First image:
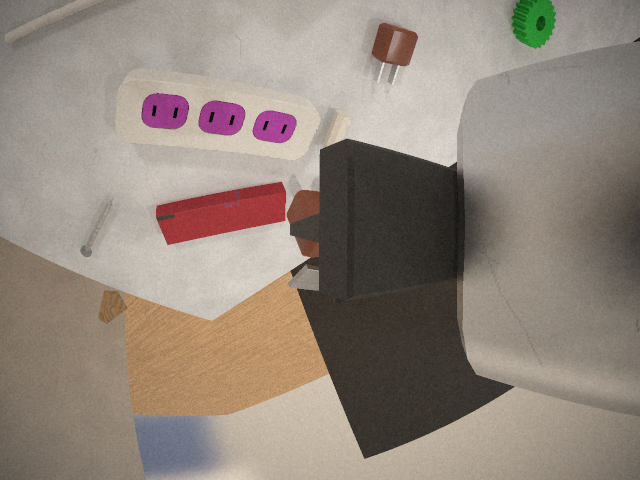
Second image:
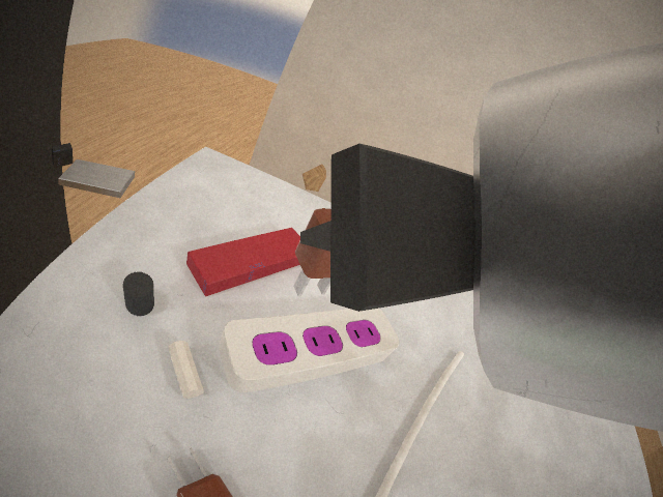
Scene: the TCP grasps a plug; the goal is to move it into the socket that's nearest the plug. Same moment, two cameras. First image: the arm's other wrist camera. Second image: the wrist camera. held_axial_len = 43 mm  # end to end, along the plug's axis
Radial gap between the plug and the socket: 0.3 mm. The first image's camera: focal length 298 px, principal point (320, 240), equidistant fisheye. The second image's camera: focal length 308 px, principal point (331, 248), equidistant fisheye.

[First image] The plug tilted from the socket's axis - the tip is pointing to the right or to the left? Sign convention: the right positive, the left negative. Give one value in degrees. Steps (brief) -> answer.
Tip at (302, 180)
20 mm back along its center line: (316, 207)
If it were straight, that would be at (316, 207)
The difference has a component of 0.0 px to the right
At about 2.25 px/mm, that's 0.0 / 2.25 = 0.0 mm
Its tail end leans asin(0.0 / 20) = 0° that way
Answer: 0

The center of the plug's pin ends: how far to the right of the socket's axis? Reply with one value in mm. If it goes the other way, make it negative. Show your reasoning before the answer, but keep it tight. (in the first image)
Tip at (302, 180), socket at (274, 127)
Gap along the axis ≈ 57.0 mm
Pushed straight in, it lands at (275, 125)
Its miss has a component of 1.1 px to the right
Scale that way ≈ 1.59 px/mm
Offset = 1.1 / 1.59 = 0.7 mm
Answer: 0.7

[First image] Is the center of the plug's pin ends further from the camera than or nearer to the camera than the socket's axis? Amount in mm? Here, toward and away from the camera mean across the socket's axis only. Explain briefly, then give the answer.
The first image: tip at (302, 180), socket at (274, 127)
The second image: tip at (308, 290), socket at (275, 347)
Let g be the gap along the axis, d the offset away from the first image's camera, and s the offset to the right in the first image
s ≈ 0.7 mm
In the first image it looks 29.1 mm out along the axis: 0.52 g + 0.85 d = 29.1
In the second image it looks 0.9 mm across the axis (right is positive): -1.0 d - 0.09 s = 0.9
Solving: g = 57.5 mm, d = -1.0 mm
Answer: 1.0 mm nearer

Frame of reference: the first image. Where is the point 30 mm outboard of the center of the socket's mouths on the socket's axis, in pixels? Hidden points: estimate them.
(287, 152)

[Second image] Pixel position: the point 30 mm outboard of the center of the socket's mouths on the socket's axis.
(290, 320)

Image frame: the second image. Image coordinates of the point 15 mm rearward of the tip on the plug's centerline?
(321, 269)

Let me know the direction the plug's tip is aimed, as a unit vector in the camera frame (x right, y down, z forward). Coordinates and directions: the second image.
[-0.40, 0.71, 0.58]

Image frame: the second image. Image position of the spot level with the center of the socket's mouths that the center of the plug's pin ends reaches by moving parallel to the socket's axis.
(275, 349)

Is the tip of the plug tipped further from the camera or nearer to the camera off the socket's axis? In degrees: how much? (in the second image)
0°
